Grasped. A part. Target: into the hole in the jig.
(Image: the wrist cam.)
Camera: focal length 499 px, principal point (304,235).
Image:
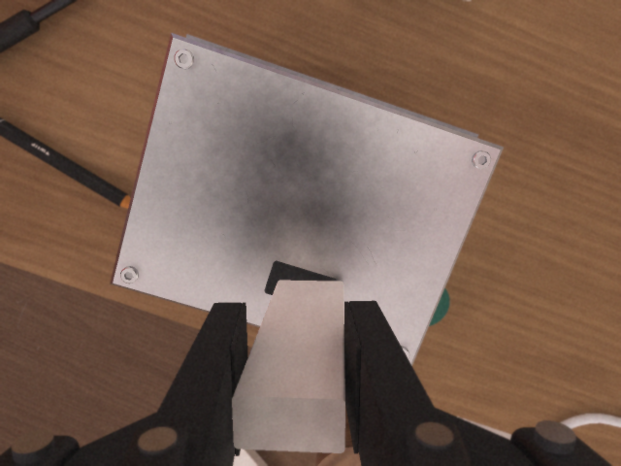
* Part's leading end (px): (310,297)
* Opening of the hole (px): (300,286)
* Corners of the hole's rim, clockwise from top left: (274,259), (337,279), (326,311), (263,292)
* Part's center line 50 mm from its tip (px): (296,380)
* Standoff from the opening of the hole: 0.002 m
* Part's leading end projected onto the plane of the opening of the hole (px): (310,294)
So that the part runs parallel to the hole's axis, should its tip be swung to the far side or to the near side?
Near side
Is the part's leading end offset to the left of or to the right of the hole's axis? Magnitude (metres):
Right, 0.003 m
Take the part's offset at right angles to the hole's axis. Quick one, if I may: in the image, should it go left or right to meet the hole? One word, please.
left
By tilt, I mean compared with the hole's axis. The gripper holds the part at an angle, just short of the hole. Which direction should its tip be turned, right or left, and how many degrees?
Left, 5 degrees
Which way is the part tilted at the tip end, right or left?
Right
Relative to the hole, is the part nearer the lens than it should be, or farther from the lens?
Farther
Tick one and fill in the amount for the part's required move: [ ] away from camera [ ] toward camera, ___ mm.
Toward camera, 3 mm
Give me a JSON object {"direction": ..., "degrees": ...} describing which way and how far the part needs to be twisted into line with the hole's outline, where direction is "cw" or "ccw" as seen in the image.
{"direction": "cw", "degrees": 18}
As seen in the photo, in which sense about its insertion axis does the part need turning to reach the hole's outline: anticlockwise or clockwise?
clockwise
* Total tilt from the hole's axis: 6°
